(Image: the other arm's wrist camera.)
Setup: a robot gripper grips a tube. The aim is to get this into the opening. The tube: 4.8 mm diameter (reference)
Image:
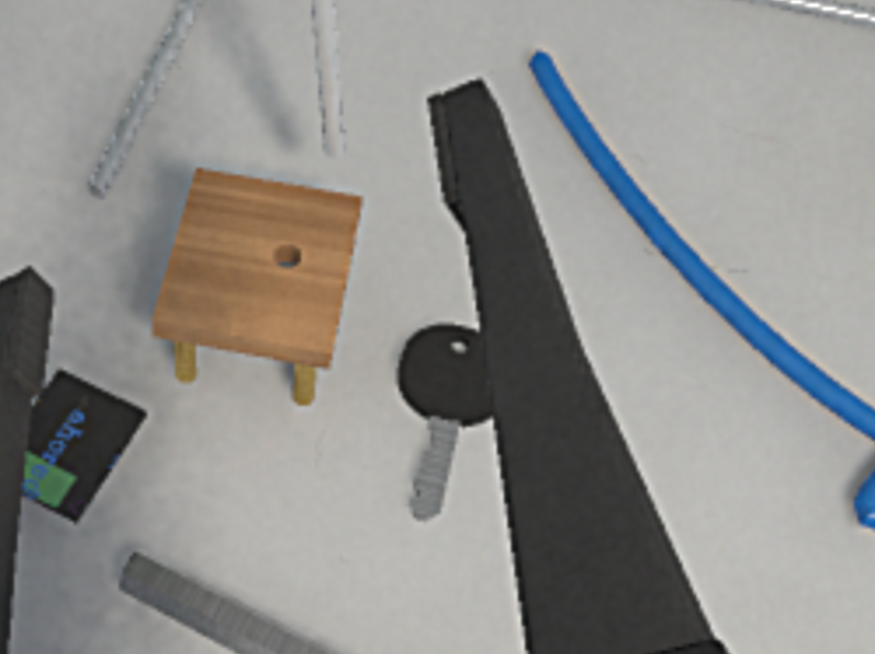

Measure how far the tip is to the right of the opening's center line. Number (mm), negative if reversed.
8.5

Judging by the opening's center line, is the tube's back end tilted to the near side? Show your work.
Tip at (334, 150)
30 mm back along its center line: (326, 49)
If it were straight, that would be at (344, 60)
The difference has a component of 10.8 px to the far side
At about 3.48 px/mm, that's 10.8 / 3.48 = 3.1 mm
Its back end leans asin(3.1 / 30) = 6° that way, so its tip points to the near side
=> No

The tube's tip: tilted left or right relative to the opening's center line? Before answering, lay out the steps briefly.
Tip at (334, 150)
30 mm back along its center line: (326, 49)
If it were straight, that would be at (344, 60)
The difference has a component of 18.5 px left
At about 4.75 px/mm, that's 18.5 / 4.75 = 3.9 mm
Its back end leans asin(3.9 / 30) = 7° that way, so its tip points right
=> Right

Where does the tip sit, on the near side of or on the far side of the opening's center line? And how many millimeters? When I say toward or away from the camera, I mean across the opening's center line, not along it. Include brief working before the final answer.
Tip at (334, 150), opening at (287, 256)
Gap along the axis ≈ 0.5 mm
Pushed straight in, it lands at (334, 151)
Its miss has a component of 108.2 px to the far side
Scale that way ≈ 3.59 px/mm
Offset = 108.2 / 3.59 = 30.1 mm
=> Far side, 30.1 mm

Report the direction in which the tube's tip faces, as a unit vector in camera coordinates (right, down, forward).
[0.11, 0.67, 0.73]
